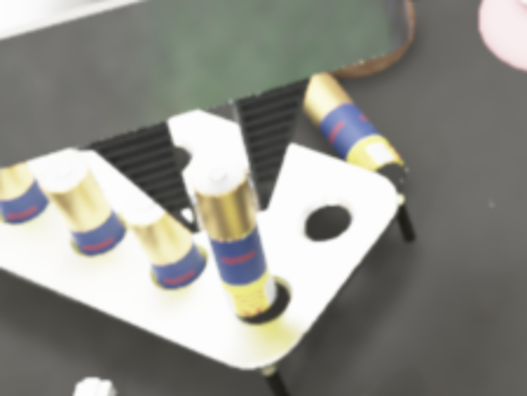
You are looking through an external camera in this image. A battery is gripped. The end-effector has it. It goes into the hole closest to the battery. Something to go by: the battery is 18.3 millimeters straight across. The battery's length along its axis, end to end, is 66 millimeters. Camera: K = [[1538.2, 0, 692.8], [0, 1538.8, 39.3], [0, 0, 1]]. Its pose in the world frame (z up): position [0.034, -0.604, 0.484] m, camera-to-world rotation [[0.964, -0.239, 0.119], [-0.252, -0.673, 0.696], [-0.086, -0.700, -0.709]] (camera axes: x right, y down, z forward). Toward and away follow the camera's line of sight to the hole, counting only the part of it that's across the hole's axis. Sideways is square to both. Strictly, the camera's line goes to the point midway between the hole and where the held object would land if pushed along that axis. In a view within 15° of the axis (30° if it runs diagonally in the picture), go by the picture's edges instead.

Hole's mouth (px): (263, 299)
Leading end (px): (250, 295)
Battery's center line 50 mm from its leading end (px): (226, 204)
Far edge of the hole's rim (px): (254, 281)
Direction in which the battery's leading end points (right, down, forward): [-0.02, 0.74, 0.67]
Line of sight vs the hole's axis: 40°
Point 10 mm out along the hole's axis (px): (255, 283)
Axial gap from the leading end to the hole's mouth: 1.2 mm
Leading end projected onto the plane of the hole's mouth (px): (251, 297)

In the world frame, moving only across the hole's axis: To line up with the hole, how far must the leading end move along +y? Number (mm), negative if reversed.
-2.2

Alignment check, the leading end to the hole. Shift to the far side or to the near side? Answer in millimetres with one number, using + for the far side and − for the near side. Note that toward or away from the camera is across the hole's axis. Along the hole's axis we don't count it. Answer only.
-3.3

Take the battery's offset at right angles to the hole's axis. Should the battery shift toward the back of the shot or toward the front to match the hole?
Toward the front

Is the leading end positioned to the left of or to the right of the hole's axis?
Left

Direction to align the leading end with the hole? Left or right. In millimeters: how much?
Right, 3.4 mm

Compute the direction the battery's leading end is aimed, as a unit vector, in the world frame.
[-0.12, -0.03, -0.99]

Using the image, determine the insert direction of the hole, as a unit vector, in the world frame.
[0.00, 0.00, -1.00]

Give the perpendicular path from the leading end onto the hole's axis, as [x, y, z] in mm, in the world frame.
[4.2, -2.2, 0.0]

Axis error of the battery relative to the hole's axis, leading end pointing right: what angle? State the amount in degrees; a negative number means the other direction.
-7

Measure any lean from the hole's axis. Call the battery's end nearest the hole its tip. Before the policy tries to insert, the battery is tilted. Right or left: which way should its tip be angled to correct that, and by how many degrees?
Right, 7 degrees
